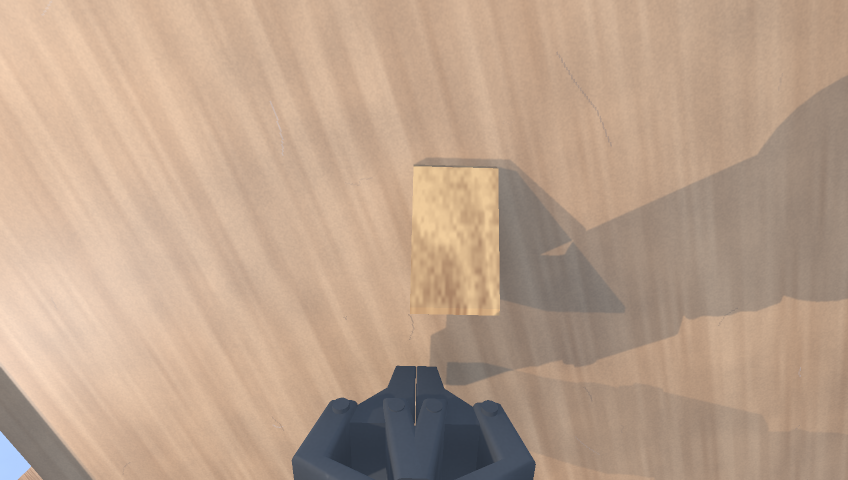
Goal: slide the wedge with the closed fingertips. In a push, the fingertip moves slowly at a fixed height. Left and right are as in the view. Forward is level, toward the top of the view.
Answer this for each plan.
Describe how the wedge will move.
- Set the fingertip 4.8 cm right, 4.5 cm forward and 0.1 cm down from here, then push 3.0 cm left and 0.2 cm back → It slides, and turns clockwise by about 20° (seen from above).
